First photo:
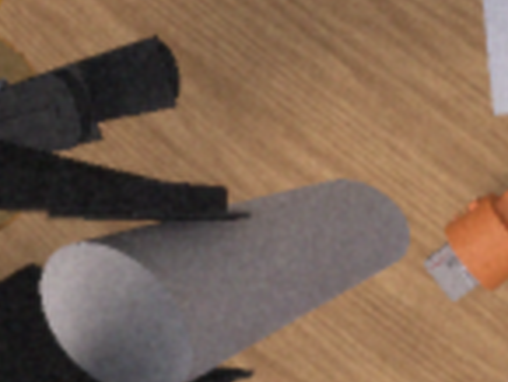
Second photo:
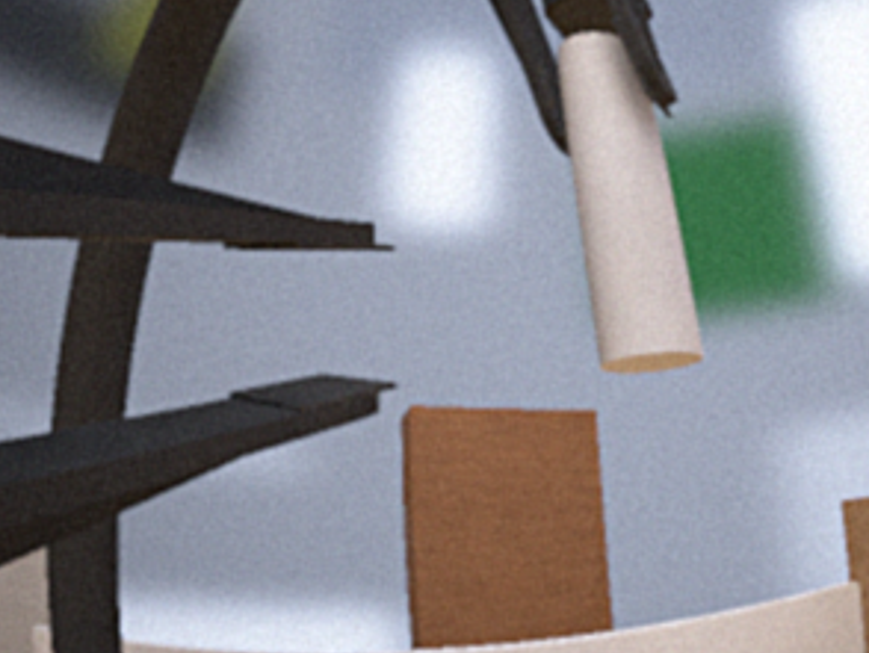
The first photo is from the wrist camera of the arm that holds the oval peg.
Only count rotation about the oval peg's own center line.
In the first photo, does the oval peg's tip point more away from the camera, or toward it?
Away
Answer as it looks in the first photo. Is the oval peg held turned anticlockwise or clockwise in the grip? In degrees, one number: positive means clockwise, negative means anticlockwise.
21
